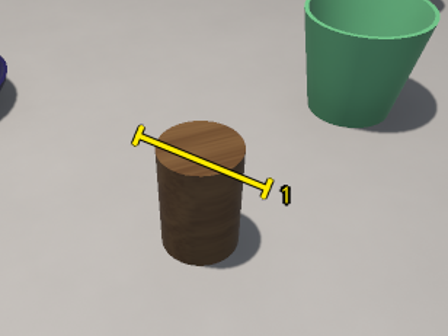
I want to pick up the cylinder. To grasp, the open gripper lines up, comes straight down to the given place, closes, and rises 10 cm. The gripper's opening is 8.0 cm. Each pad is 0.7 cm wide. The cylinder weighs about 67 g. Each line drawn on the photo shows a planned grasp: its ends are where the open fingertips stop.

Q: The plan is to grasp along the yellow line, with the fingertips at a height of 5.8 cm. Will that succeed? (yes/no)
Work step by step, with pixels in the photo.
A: Open fingertips: [138, 135] and [266, 188]
Way in: clear.
The fingers overlap it by 0.9 cm from their tips.
Width at the pads: 4.5 cm
Once gripped, the pads press on it head-on.
Weight: about 67 g
Center of mass: [200, 195], 0.1 cm horizontally from the middle of where it's gripped
The pads can hold that.
Answer: yes
